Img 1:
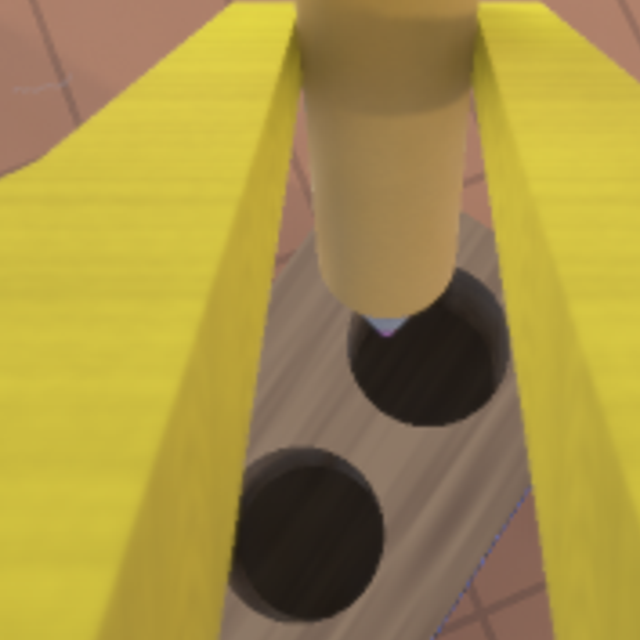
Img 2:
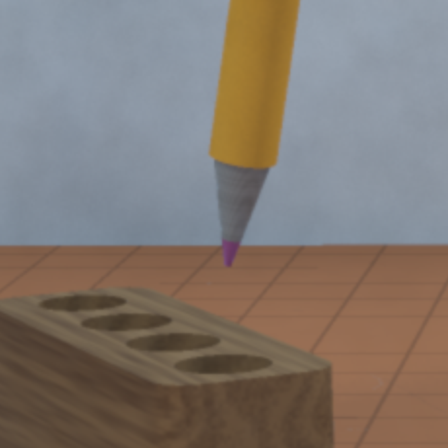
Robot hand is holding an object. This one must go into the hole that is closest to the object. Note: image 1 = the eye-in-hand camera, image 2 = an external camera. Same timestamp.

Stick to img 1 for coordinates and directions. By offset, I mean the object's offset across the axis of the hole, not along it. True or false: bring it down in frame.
False
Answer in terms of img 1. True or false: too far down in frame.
True
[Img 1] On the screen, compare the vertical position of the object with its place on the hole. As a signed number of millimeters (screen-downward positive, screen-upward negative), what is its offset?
+1 mm
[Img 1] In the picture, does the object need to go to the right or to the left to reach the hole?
It needs to go to the right.
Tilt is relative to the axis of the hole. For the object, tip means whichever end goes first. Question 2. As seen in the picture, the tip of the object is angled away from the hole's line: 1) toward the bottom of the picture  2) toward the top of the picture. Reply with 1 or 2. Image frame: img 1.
1
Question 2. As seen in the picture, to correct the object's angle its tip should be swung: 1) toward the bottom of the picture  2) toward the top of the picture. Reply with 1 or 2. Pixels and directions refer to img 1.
2
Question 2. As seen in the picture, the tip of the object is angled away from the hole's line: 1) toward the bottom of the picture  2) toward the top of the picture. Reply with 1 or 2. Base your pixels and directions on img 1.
1
